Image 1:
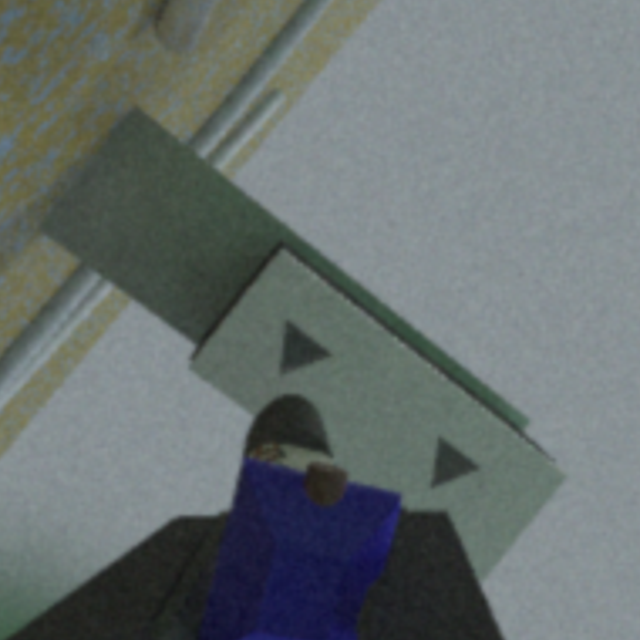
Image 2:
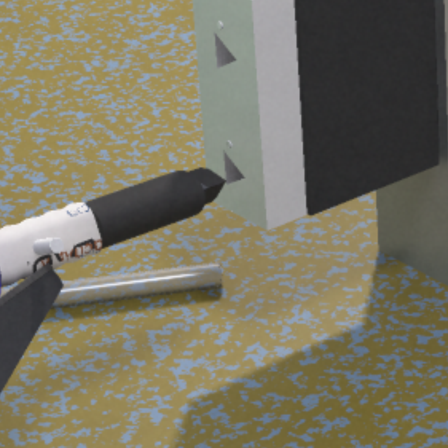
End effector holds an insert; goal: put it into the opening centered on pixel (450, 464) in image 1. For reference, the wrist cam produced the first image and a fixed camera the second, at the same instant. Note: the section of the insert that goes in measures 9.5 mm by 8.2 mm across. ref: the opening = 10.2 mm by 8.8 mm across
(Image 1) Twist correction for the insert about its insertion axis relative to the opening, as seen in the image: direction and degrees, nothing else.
clockwise 23.6°
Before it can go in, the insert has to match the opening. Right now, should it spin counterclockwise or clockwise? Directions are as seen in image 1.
clockwise
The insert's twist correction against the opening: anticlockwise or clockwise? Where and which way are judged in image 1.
The twist correction is clockwise.
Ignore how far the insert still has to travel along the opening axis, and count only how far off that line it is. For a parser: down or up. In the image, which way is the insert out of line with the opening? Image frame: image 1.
up
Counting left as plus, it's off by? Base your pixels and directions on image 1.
29.2 mm
